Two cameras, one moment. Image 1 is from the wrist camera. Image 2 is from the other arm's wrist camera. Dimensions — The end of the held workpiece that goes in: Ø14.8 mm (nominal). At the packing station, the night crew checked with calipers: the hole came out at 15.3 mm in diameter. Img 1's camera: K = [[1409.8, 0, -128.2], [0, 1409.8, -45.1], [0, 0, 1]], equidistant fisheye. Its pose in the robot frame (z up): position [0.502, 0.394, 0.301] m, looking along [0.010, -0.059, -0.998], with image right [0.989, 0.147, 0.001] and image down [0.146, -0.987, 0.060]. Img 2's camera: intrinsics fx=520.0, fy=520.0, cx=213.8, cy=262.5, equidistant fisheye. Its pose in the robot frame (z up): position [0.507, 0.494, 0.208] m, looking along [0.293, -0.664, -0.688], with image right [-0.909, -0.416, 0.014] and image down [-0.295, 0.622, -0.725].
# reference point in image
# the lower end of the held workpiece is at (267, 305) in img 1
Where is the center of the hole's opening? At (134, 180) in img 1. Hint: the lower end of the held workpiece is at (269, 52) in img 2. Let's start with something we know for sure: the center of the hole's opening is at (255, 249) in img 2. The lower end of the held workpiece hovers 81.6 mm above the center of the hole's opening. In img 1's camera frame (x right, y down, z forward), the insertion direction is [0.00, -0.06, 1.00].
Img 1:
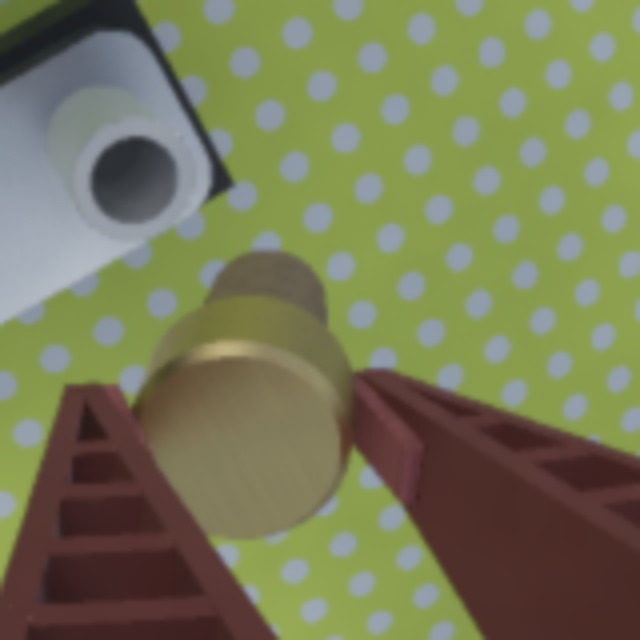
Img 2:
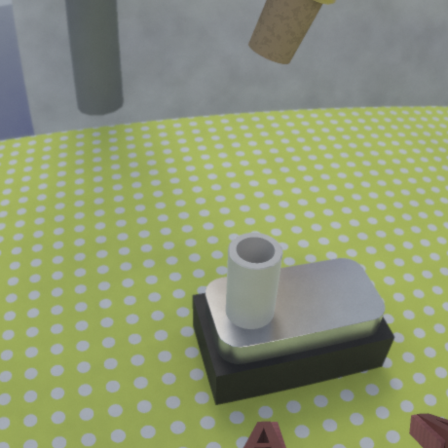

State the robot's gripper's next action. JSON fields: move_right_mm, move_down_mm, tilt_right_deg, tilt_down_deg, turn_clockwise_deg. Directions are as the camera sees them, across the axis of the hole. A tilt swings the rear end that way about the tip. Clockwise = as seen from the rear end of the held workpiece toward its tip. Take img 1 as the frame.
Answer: {"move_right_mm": -0.1, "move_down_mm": 3.6, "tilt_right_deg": 20, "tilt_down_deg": -5, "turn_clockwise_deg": 0}
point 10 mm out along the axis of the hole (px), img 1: (145, 194)
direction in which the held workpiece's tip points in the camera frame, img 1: [0.33, -0.15, 0.93]
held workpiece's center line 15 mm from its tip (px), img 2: (290, 9)
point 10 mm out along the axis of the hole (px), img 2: (257, 230)
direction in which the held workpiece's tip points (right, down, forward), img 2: [-0.36, 0.67, 0.64]
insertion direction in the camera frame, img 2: [-0.01, 0.73, 0.69]
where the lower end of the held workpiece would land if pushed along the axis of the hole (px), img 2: (253, 255)
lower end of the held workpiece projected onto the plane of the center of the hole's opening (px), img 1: (135, 159)

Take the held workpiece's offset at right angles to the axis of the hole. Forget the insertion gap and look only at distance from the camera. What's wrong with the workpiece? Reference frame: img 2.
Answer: Too close to the camera.
